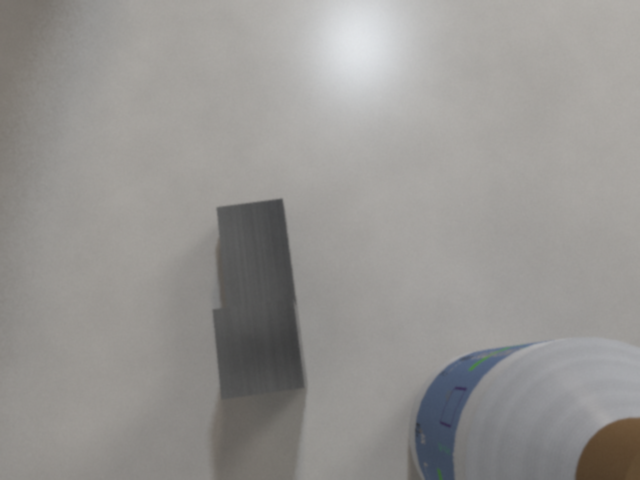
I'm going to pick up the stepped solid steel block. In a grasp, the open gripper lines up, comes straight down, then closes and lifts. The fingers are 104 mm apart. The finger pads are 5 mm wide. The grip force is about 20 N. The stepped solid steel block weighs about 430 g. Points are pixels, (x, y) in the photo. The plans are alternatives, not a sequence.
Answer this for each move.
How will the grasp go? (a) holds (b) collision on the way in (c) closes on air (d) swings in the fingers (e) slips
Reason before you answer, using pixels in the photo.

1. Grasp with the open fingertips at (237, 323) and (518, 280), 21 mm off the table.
Way in: a finger hits the stepped solid steel block at (222, 308).
Answer: b

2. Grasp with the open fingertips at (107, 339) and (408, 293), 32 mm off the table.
Way in: clear.
The fingers overlap it by 18 mm from their tips.
Width at the pads: 25 mm
Once gripped, the pads press on it head-on.
Weight: about 430 g
Center of mass: (262, 316), 1 mm horizontally from the middle of where it's gripped
The pads can hold that.
Answer: a

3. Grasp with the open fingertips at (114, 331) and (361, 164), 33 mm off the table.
Way in: clear.
Between the pads: nothing. They close 14 mm to the side of it.
Answer: c
